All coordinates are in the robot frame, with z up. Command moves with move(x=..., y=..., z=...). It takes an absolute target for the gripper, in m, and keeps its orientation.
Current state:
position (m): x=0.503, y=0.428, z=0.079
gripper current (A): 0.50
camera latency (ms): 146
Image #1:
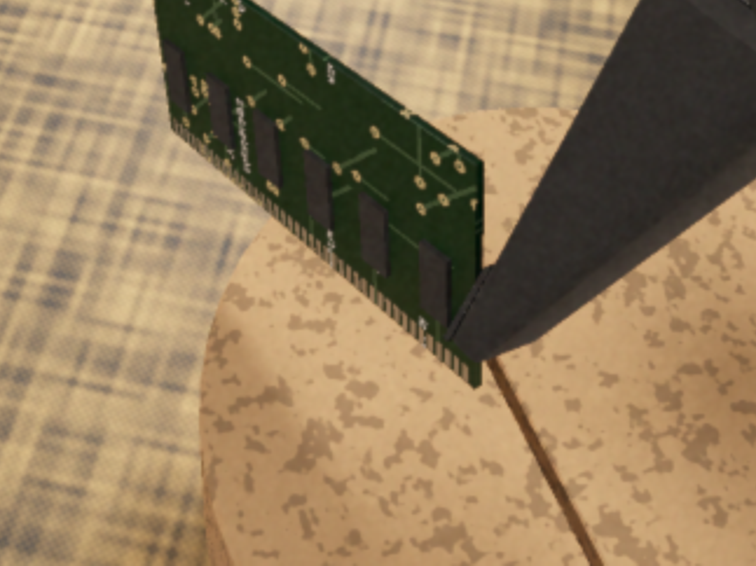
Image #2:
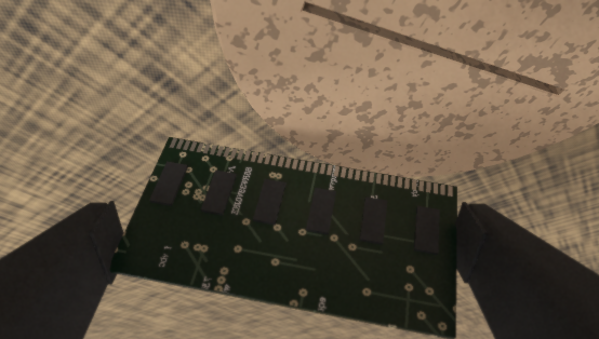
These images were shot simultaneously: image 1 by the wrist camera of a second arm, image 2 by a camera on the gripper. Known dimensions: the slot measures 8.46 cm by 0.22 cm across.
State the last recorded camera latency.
146 ms

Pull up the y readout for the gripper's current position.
0.428

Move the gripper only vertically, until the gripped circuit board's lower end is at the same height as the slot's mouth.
move(x=0.503, y=0.428, z=0.056)

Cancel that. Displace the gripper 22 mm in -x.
move(x=0.481, y=0.428, z=0.079)
